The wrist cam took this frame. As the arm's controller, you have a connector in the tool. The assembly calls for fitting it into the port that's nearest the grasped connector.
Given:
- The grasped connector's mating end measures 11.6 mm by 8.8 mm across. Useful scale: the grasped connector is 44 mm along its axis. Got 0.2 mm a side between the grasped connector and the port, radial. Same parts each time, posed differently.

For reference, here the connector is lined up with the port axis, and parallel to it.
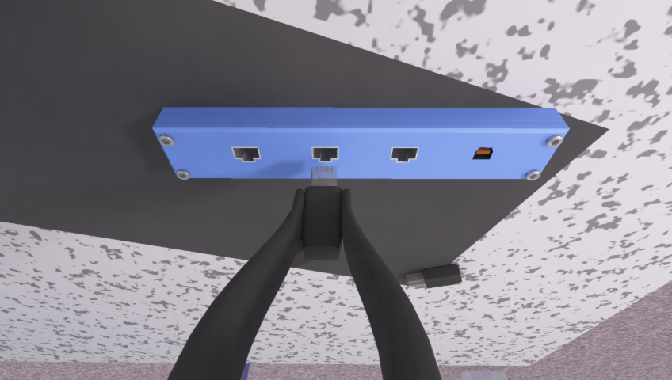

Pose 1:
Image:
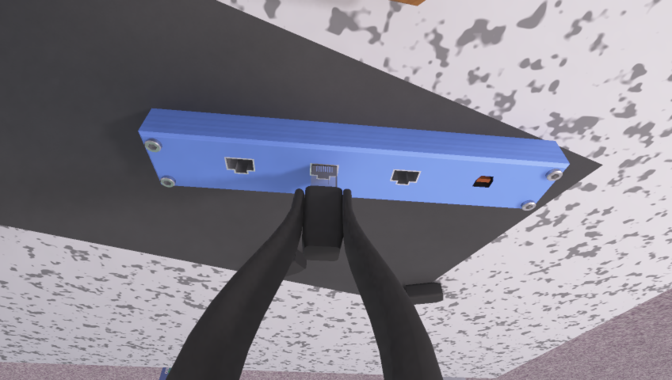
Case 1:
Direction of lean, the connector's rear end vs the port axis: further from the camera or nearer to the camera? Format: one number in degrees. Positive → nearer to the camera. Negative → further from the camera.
0

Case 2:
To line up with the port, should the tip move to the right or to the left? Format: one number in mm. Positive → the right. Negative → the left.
0.0

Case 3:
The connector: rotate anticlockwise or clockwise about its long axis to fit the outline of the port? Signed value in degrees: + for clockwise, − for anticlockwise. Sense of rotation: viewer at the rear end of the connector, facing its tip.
0

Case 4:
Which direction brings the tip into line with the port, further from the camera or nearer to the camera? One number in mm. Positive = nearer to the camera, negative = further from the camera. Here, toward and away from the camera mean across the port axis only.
0.0

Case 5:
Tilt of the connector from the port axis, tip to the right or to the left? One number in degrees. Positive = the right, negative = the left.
-1
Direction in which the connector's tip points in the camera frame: [0.00, -0.76, 0.65]
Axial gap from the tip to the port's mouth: 0.2 mm

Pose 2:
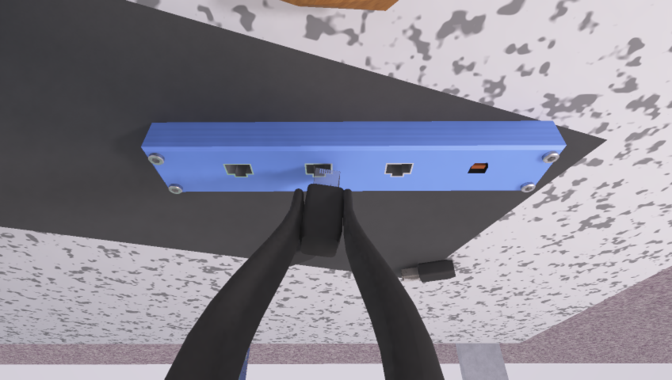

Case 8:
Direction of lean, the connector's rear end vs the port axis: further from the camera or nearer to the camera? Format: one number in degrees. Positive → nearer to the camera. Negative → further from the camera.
13

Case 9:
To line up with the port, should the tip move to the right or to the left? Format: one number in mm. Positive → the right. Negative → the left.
-4.1

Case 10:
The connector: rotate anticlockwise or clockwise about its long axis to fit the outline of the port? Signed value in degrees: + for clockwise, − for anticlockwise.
-8

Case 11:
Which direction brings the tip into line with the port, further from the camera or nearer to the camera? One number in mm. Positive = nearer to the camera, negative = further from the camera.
-1.4

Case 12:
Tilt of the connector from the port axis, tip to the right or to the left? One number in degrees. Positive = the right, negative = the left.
4
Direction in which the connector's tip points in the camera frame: [0.05, -0.65, 0.76]
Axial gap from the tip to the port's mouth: 4.6 mm
